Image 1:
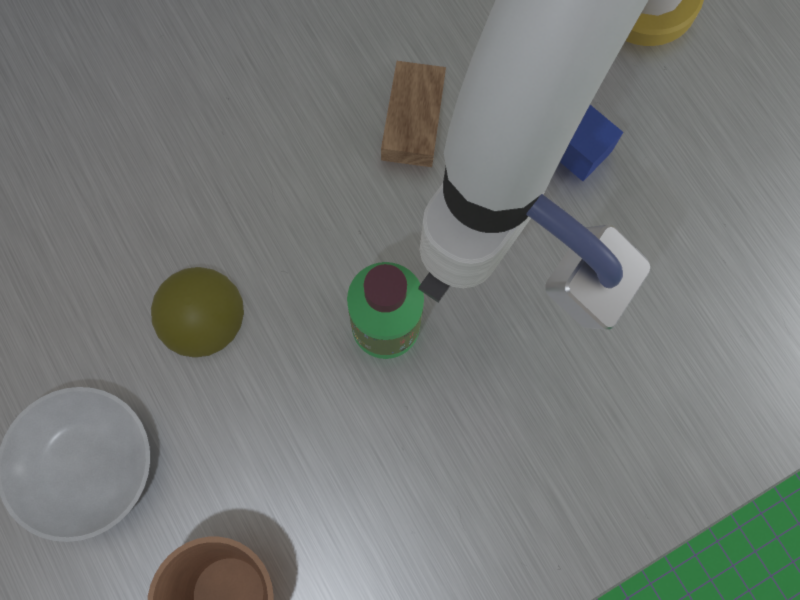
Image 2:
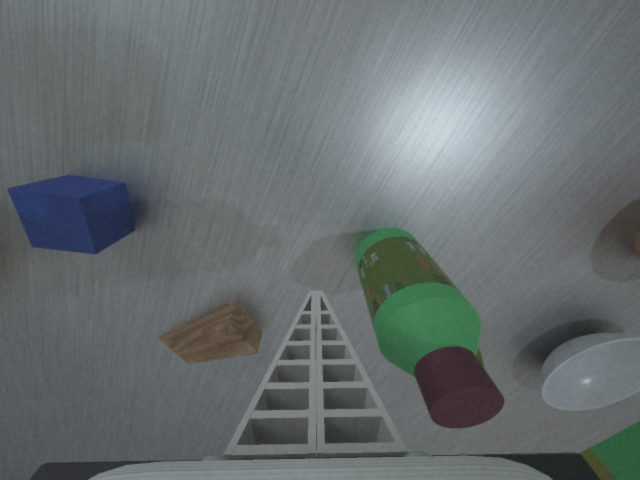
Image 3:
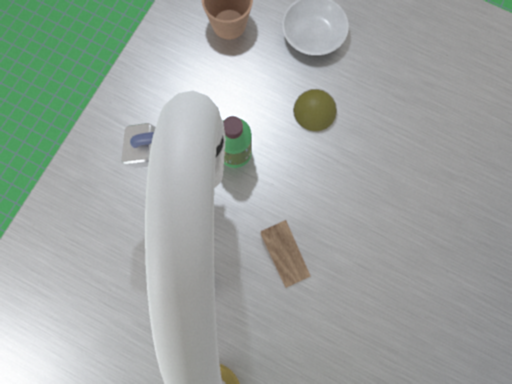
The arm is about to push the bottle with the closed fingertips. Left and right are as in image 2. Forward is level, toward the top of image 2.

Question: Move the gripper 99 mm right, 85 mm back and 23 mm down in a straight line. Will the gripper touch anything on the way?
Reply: Yes.
